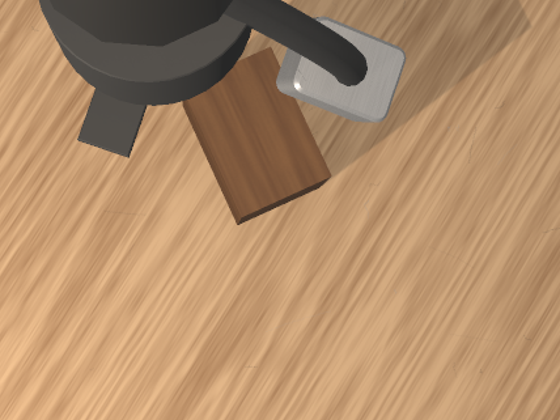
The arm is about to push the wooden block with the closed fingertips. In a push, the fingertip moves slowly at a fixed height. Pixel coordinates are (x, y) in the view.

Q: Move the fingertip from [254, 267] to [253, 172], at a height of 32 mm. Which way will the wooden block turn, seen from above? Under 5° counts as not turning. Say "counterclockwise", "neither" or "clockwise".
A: neither
